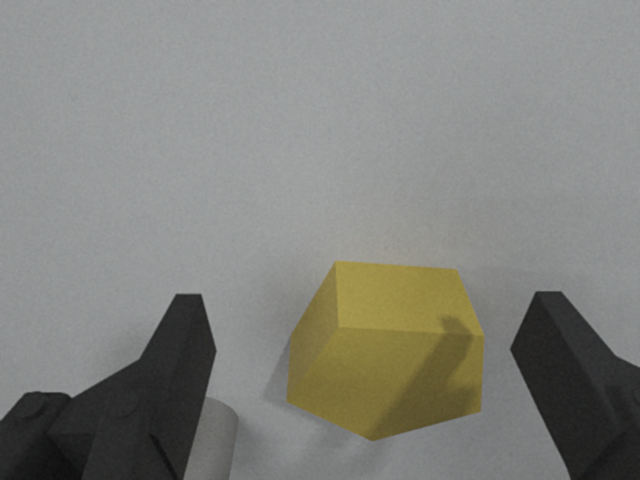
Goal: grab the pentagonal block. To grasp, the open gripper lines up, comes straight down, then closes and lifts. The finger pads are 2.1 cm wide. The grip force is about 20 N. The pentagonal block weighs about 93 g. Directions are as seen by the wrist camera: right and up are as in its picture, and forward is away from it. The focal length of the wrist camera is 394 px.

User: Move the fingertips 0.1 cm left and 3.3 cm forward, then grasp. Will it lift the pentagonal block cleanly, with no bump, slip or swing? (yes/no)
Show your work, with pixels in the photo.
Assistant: Open fingertips: [234, 302] and [463, 301]
Their height above the table: 2.0 cm
Way in: a finger hits the pentagonal block at [467, 348].
Answer: no

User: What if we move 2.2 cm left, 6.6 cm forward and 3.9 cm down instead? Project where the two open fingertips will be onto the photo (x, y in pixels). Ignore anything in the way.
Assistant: [200, 387] and [382, 386]
